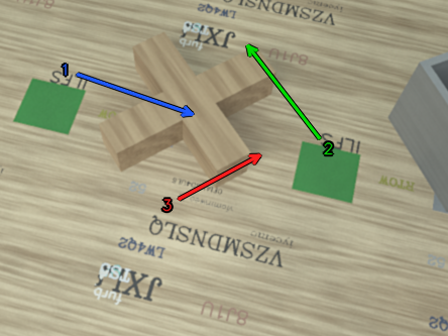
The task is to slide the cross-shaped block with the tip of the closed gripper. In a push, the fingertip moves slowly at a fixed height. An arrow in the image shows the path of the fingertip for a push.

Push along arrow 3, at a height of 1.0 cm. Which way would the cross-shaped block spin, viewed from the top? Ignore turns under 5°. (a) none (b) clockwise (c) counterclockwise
c
